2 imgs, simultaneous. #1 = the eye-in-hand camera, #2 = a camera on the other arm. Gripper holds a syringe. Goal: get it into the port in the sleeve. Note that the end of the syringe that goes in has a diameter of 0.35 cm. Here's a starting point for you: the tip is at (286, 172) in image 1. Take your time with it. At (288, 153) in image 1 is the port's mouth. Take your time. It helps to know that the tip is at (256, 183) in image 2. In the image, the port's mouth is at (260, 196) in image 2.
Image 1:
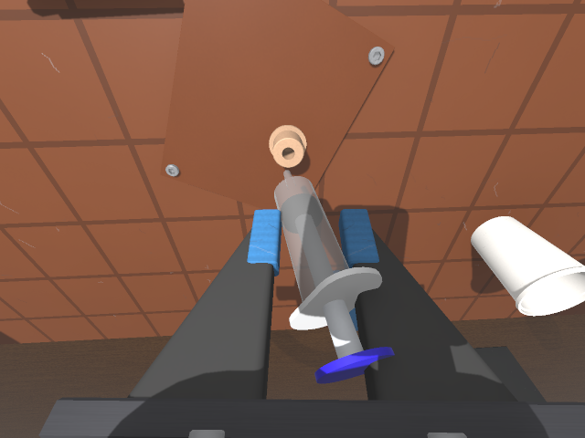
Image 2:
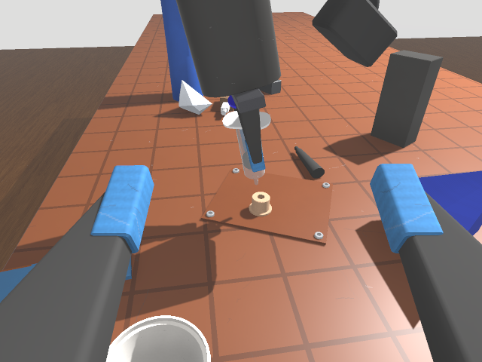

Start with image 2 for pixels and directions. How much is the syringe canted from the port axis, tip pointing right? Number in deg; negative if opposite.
+8
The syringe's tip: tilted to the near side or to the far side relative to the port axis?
Far side
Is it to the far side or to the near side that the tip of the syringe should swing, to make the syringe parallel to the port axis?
Near side
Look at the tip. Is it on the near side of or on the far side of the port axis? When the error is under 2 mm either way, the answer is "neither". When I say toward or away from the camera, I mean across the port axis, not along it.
neither
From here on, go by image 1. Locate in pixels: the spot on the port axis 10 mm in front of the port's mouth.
(289, 163)
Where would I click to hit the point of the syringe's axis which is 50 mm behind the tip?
(324, 278)
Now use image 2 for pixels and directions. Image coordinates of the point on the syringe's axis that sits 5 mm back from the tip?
(255, 178)
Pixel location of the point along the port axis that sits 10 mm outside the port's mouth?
(261, 185)
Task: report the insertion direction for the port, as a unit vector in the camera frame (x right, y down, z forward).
[0.00, 0.83, 0.55]
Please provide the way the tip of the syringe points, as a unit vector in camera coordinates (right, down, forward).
[0.14, 0.69, 0.71]
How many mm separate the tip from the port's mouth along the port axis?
11.7 mm
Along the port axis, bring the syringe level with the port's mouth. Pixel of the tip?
(256, 196)
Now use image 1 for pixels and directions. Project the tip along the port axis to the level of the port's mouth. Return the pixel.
(286, 161)
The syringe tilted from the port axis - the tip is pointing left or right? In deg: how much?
Left, 10 deg
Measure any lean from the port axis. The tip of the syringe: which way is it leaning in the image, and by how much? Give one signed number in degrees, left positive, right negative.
10°
